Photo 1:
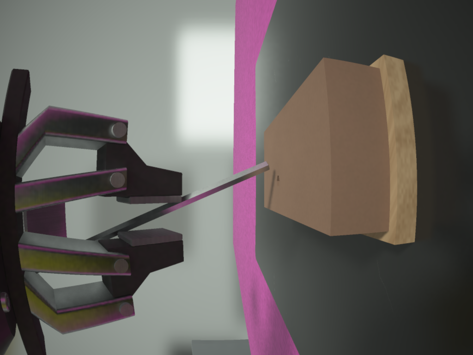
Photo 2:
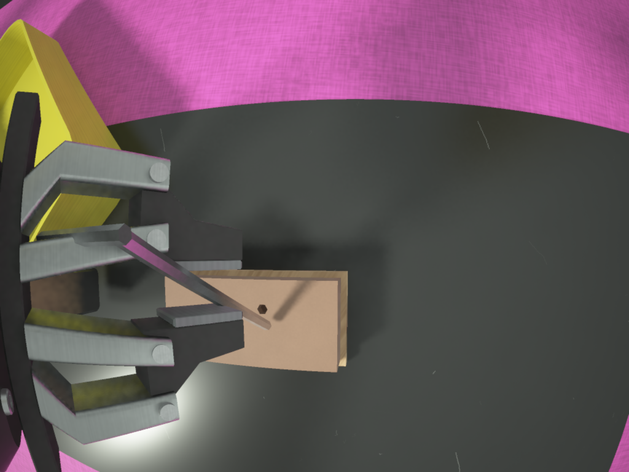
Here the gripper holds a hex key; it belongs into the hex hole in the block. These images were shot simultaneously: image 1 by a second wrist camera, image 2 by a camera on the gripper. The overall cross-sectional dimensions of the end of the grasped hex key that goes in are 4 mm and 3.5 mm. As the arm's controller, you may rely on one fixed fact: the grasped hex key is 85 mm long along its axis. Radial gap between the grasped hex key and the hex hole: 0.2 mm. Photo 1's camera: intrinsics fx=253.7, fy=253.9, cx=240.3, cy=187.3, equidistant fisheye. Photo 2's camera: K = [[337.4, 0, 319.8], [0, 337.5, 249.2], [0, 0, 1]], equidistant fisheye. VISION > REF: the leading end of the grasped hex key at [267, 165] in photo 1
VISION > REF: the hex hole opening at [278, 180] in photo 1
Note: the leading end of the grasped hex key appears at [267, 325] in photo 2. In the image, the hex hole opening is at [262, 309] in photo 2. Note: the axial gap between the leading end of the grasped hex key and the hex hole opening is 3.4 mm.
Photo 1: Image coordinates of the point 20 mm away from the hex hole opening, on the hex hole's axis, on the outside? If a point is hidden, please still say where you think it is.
[223, 180]

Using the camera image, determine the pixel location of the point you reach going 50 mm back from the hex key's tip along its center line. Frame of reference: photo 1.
[145, 217]

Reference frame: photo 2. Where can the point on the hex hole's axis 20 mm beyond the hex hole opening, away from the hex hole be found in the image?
[244, 319]

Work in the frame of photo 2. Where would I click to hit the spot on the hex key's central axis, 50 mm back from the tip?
[202, 288]

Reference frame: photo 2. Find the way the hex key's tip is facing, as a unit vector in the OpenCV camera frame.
[0.20, 0.39, 0.90]

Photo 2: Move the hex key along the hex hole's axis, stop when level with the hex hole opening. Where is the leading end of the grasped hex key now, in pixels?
[269, 324]

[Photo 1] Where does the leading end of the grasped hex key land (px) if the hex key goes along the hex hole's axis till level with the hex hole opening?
[276, 165]

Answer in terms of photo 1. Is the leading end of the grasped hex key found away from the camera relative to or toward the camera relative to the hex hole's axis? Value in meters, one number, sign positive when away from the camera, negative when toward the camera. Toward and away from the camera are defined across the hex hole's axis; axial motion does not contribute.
0.0033

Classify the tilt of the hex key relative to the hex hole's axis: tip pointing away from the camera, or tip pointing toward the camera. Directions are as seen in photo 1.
away

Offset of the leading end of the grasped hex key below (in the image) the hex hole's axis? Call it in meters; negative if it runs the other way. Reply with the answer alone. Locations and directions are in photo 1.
-0.0057

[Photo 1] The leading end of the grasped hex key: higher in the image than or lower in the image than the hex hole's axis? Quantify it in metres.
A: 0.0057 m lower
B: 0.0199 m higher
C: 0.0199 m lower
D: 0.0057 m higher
D

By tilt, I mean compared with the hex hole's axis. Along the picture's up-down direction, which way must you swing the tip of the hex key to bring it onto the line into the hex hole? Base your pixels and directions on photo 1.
Downward

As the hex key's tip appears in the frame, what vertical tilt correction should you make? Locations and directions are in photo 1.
Tip tilted down
